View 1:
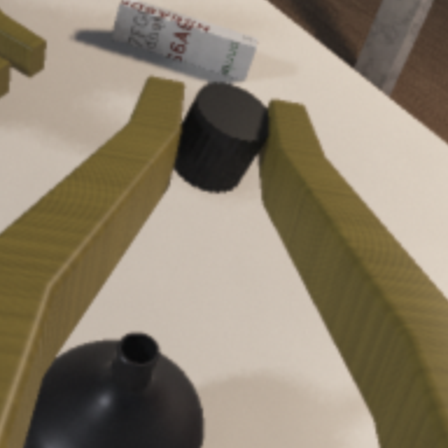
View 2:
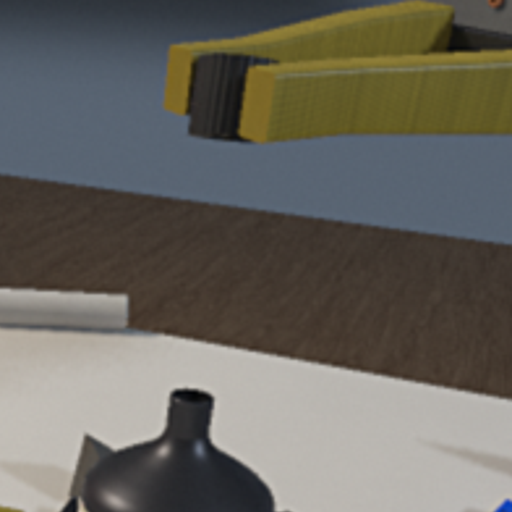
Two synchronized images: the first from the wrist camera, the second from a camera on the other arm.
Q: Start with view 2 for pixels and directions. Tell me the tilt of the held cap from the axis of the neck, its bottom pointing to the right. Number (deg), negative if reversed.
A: -1
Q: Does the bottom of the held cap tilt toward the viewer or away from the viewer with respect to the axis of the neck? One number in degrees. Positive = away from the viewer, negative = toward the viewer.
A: -11
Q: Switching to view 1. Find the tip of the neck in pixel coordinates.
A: (139, 348)
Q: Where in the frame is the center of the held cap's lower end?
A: (205, 162)
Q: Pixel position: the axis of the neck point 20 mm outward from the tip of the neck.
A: (155, 300)
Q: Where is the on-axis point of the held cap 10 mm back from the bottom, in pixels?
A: (221, 135)
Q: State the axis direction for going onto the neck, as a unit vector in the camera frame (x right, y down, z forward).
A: [-0.31, 0.84, 0.44]
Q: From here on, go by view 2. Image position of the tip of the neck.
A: (192, 395)
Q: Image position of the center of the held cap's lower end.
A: (226, 138)
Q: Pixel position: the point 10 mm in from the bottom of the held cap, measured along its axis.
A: (233, 96)
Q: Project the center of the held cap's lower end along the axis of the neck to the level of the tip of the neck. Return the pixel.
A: (189, 394)
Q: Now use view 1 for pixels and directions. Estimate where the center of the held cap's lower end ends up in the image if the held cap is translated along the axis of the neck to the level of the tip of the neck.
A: (142, 349)
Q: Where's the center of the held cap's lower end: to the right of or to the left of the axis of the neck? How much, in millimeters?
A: 1.0 mm right
